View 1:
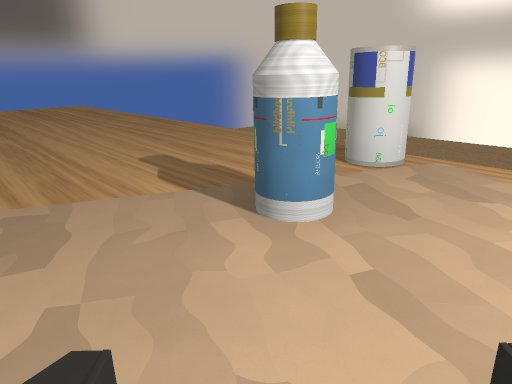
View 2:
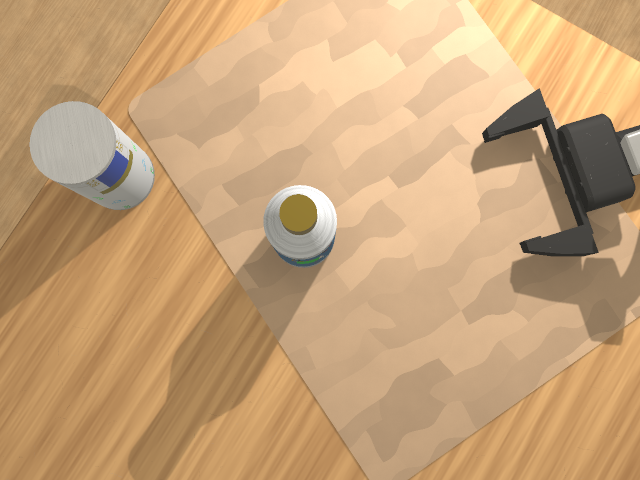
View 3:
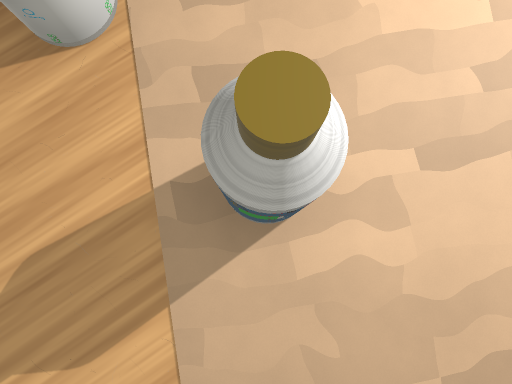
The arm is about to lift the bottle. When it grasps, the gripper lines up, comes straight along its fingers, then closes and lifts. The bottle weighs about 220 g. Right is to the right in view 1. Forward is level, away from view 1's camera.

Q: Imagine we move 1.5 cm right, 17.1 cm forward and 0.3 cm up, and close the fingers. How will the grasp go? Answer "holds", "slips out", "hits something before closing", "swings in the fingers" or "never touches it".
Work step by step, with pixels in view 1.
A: Open fingertips: [224, 180] and [365, 177]
Their height above the table: 2.8 cm
Way in: clear.
The fingers overlap it by 1.2 cm from their tips.
They meet a corner or a slope.
That's too steep for friction to hold.
Answer: slips out

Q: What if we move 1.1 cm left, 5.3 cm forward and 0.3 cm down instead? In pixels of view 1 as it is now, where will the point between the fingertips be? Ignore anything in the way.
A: [260, 275]

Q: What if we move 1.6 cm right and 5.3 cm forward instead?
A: [327, 268]

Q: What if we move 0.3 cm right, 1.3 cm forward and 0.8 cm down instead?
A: [307, 360]
